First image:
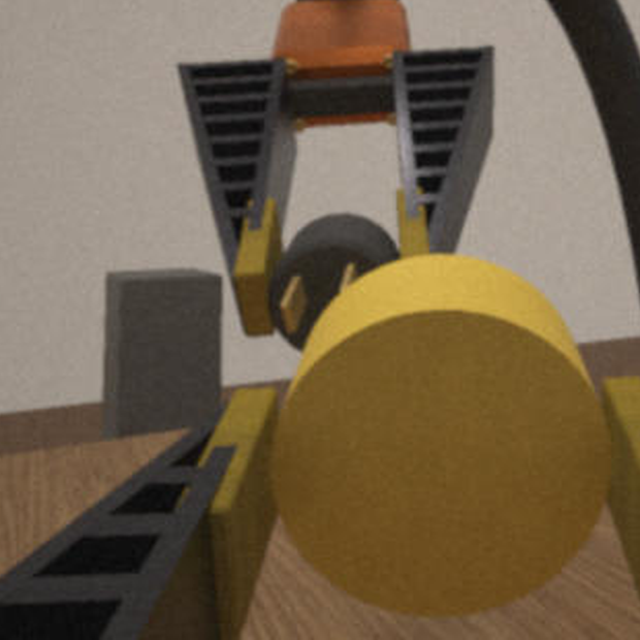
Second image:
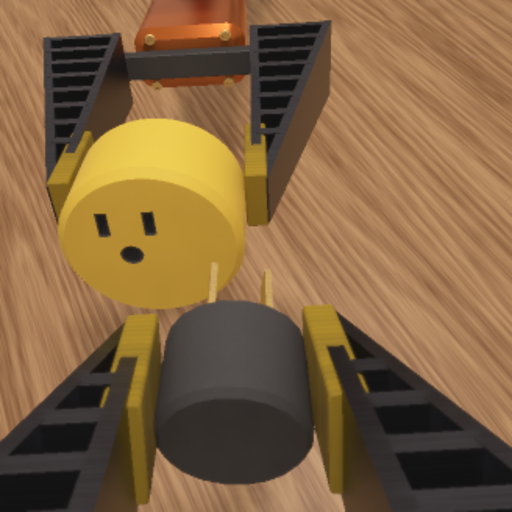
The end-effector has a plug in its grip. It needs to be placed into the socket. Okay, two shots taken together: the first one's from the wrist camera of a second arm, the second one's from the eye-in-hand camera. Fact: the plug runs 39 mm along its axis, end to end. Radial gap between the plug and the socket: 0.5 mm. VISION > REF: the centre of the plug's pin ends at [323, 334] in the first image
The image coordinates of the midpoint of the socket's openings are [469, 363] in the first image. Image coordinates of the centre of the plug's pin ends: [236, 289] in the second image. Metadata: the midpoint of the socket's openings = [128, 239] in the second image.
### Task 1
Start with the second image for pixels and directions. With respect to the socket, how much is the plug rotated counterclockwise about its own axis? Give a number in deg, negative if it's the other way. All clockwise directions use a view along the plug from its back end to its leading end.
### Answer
-11.8
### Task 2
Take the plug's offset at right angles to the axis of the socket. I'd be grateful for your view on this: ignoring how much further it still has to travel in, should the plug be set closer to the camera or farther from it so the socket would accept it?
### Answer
farther
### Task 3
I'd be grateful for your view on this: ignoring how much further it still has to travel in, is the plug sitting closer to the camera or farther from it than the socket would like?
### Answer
closer
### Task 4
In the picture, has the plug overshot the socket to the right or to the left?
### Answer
It has overshot to the right.
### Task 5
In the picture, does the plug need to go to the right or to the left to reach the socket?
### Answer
It needs to go to the left.
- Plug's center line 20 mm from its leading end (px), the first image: [335, 296]
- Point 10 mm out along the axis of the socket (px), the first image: [467, 339]
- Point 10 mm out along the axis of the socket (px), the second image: [121, 265]
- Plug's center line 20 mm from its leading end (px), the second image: [234, 358]
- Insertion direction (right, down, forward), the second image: [0.04, -0.53, 0.85]
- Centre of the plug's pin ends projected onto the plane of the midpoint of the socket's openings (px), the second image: [237, 239]
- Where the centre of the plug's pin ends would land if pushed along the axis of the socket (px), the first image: [310, 375]
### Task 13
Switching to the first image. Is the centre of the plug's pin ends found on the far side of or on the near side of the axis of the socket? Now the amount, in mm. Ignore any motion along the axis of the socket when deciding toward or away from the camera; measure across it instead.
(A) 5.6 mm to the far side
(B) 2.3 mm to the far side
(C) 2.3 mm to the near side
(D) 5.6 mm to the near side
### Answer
A
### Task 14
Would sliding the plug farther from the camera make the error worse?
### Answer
Yes
